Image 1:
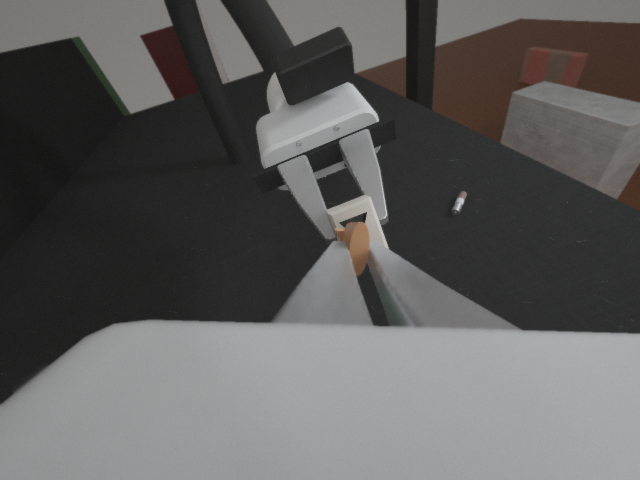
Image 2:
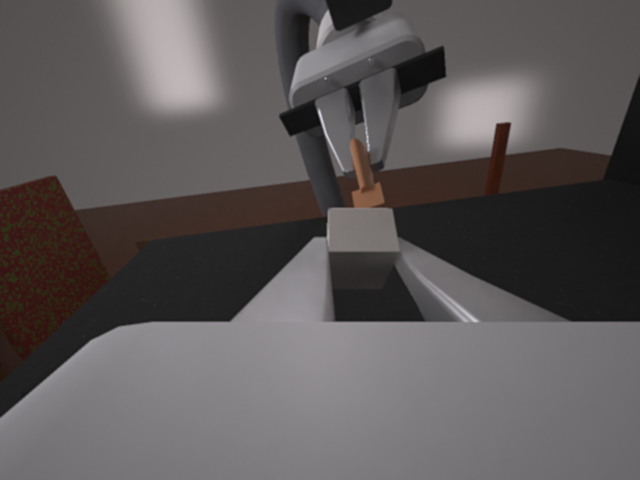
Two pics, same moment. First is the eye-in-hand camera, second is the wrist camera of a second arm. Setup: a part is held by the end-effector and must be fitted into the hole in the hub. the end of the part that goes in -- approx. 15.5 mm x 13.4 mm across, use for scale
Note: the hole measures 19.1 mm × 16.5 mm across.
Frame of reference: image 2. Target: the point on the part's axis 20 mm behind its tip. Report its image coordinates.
(366, 182)
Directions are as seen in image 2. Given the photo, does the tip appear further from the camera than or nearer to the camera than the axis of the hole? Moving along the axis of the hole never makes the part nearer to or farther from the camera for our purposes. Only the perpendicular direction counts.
further
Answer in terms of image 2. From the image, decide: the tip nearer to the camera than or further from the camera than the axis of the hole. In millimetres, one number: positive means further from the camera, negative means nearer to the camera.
4.0
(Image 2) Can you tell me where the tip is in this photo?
(372, 211)
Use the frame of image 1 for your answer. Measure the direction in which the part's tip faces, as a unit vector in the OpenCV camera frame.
[-0.05, -0.15, 0.99]
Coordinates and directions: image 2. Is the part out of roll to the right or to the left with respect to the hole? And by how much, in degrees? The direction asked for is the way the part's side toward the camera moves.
left, 26°
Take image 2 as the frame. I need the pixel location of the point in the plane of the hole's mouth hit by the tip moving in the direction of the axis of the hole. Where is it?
(373, 225)
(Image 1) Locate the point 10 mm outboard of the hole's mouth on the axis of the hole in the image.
(357, 228)
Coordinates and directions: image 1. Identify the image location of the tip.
(345, 236)
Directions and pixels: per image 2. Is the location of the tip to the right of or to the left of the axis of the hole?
right
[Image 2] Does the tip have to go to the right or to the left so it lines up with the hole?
left
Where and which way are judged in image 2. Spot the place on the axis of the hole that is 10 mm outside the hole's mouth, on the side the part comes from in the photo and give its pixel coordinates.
(356, 206)
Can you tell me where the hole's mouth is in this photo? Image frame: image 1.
(355, 225)
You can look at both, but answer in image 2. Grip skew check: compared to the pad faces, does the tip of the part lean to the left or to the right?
right
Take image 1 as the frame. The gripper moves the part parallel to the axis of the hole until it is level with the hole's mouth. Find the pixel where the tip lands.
(344, 233)
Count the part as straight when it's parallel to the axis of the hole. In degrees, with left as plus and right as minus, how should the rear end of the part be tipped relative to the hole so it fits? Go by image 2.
-4°
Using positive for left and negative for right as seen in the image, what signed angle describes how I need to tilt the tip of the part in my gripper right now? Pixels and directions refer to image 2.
4°
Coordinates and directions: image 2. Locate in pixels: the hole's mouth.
(357, 222)
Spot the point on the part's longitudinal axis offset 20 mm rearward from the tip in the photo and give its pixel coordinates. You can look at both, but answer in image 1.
(351, 241)
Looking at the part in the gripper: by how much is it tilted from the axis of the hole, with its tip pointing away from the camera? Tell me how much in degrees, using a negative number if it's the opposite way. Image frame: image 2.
3
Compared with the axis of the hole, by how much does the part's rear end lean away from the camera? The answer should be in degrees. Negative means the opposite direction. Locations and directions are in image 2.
-3
